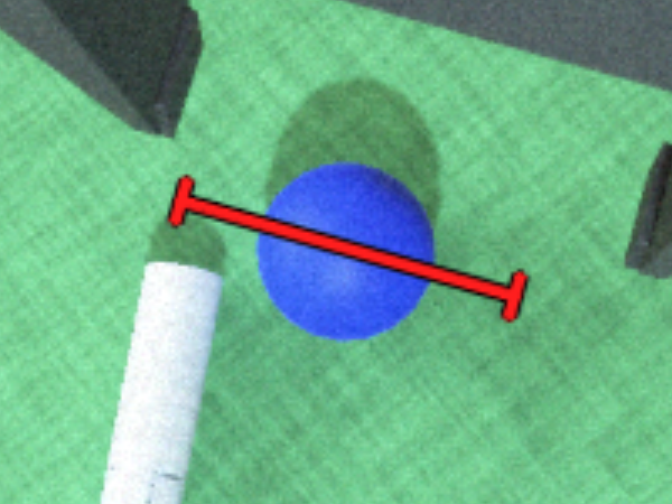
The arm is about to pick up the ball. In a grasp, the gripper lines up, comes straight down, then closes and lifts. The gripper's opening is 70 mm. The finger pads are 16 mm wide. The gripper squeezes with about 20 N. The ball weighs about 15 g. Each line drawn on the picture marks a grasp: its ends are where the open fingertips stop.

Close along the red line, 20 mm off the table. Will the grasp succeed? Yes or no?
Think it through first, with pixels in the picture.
Open fingertips: [181, 201] and [514, 296]
Way in: clear.
The fingers overlap it by 16 mm from their tips.
Width at the pads: 34 mm
Once gripped, the pads press on it about 10° from head-on.
Weight: about 15 g
Center of mass: [346, 251], 1 mm horizontally from the middle of where it's gripped
The pads can hold that.
Answer: Yes
